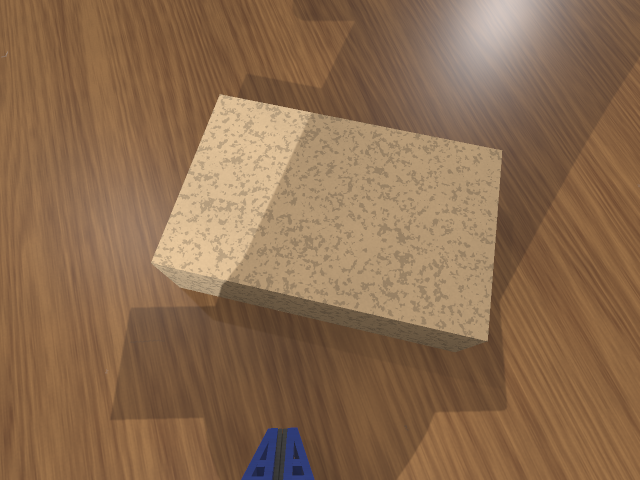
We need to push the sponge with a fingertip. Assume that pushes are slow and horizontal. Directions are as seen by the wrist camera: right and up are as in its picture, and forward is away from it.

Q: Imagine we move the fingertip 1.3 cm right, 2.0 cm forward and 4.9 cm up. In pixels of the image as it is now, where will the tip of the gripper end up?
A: (321, 276)

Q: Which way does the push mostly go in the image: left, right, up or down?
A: up

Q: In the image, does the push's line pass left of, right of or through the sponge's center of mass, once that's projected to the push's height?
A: Through it

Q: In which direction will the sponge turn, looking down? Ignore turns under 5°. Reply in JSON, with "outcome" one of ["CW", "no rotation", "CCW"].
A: {"outcome": "no rotation"}
